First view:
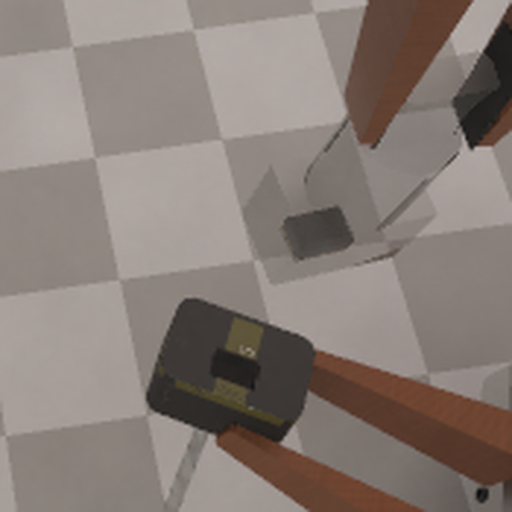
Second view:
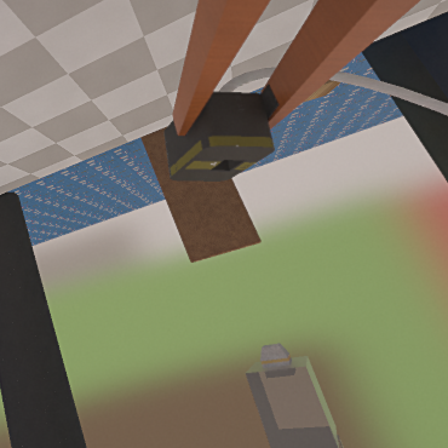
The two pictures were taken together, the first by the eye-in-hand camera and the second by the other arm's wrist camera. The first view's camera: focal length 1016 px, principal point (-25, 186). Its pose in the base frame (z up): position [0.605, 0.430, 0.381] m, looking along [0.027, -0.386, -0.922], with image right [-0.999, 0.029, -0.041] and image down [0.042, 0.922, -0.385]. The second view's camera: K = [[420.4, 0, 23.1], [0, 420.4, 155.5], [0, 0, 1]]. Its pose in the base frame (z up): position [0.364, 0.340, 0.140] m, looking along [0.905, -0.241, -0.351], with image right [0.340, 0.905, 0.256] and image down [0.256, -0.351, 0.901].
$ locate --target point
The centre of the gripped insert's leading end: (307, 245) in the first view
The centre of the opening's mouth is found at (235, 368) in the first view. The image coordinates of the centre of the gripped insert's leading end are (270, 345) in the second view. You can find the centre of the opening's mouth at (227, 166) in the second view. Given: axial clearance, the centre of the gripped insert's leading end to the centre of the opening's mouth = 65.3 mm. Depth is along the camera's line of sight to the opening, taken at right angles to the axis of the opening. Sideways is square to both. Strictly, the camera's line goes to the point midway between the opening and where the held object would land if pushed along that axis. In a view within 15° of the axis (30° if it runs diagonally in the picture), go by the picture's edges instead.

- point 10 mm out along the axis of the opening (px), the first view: (244, 351)
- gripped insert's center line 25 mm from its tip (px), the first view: (349, 194)
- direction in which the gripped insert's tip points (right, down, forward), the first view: [-0.04, 0.45, 0.89]
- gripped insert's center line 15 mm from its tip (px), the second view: (289, 394)
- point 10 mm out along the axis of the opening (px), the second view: (231, 190)
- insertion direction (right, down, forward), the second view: [0.00, -0.93, 0.37]
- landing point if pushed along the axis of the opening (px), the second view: (235, 166)
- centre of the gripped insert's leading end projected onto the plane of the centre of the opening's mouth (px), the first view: (230, 379)
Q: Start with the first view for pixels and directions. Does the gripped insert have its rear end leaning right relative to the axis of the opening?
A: yes
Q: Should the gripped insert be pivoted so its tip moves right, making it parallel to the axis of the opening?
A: yes
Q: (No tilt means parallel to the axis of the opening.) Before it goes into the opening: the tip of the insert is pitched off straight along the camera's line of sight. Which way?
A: Away from the lens
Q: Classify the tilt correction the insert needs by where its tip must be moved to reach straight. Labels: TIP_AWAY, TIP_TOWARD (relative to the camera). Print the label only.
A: TIP_TOWARD
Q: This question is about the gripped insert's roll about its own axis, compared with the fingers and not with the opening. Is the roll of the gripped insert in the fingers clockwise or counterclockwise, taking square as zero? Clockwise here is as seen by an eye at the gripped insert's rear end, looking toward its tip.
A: counterclockwise
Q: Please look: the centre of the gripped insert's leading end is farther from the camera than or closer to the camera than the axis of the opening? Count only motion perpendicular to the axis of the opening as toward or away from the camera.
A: closer
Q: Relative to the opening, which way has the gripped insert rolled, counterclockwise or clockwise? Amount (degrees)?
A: 37° counterclockwise
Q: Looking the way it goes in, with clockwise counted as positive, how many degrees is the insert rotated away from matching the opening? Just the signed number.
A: -37
